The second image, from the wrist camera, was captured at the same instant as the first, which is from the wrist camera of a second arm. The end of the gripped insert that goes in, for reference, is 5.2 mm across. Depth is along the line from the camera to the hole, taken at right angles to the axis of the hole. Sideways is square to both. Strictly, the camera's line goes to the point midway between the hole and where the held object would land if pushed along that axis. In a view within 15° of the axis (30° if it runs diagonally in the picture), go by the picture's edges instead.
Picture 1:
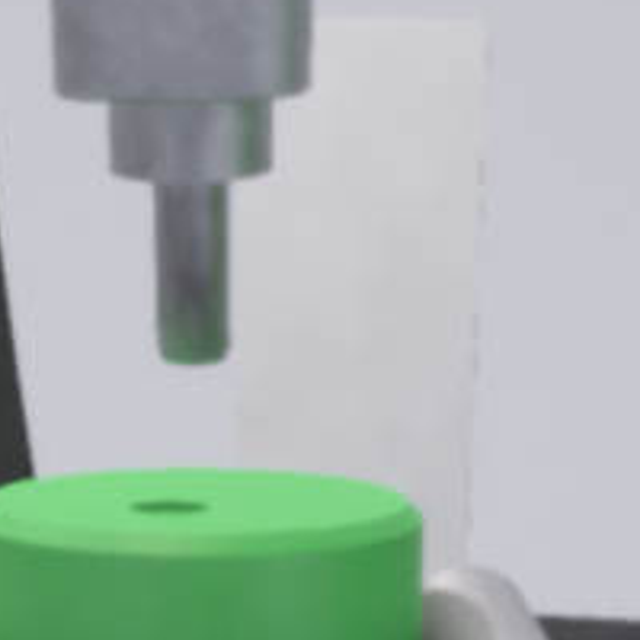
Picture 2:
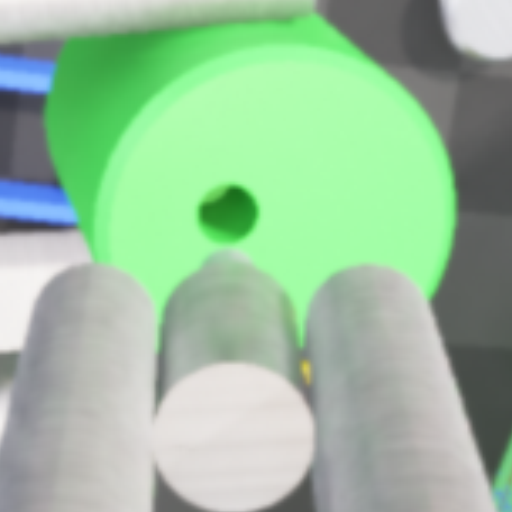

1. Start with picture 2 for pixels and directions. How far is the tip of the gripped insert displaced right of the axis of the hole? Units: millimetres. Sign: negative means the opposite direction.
-2.8

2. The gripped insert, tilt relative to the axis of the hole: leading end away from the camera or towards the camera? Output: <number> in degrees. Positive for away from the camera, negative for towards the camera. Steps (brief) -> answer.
Leading end at x=226, y=274
30 mm back along its center line: x=232, y=411
If it were straight, that would be at x=307, y=411
The difference has a component of 36.6 px towards the camera
At about 12.75 px/mm, that's 36.6 / 12.75 = 2.9 mm
Its rear end leans asin(2.9 / 30) = 6° that way, so its leading end points away from the camera
Answer: 6

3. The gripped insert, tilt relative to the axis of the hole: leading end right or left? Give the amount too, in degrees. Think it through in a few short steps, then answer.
Leading end at x=226, y=274
30 mm back along its center line: x=232, y=411
If it were straight, that would be at x=307, y=411
The difference has a component of 63.9 px left
At about 14.15 px/mm, that's 63.9 / 14.15 = 4.5 mm
Its rear end leans asin(4.5 / 30) = 9° that way, so its leading end points right
Answer: 9° right

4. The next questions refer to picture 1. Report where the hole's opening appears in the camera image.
x=169, y=507

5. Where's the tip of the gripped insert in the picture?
x=194, y=357

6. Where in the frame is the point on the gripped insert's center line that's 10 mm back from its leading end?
x=191, y=214

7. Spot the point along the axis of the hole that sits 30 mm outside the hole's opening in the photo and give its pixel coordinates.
x=169, y=77

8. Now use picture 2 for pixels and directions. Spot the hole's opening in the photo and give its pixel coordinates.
x=227, y=214

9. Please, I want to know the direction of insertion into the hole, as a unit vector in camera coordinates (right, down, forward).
[-0.20, -0.31, 0.93]

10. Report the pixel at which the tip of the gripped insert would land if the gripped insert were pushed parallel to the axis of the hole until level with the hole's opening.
x=203, y=235

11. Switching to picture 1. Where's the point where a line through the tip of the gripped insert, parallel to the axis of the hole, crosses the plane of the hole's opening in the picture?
x=193, y=512

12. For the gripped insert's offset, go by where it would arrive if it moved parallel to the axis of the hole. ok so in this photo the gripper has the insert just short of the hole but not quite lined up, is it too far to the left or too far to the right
too far to the right

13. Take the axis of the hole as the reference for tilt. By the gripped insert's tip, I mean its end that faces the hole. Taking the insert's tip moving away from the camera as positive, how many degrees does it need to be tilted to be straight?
-10°
